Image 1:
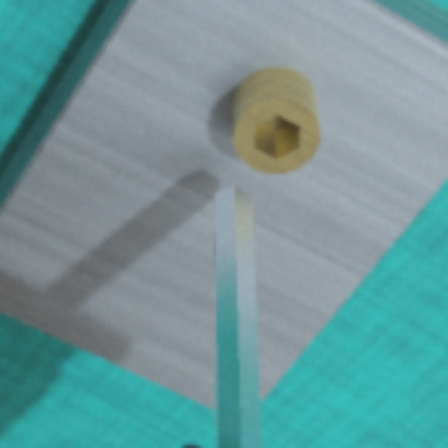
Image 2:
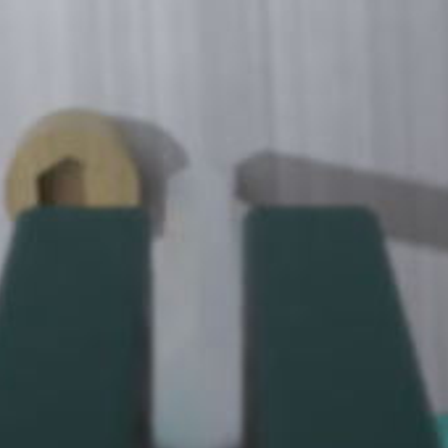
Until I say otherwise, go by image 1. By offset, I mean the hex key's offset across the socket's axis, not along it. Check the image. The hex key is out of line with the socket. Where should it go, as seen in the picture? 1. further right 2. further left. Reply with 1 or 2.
1
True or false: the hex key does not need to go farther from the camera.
True
